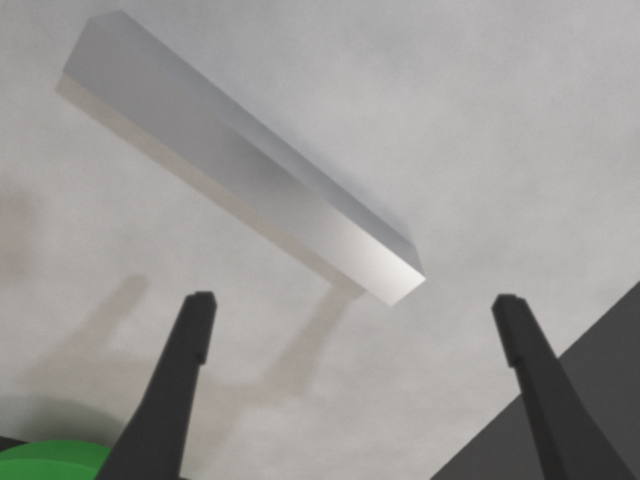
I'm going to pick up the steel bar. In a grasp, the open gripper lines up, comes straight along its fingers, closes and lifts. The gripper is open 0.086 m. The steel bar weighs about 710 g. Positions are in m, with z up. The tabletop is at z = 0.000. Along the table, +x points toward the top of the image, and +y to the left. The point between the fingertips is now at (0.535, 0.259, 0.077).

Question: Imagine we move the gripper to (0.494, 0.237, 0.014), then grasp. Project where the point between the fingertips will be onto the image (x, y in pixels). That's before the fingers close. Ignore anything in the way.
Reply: (388, 278)

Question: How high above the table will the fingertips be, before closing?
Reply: 0.014 m

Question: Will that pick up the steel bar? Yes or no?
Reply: No
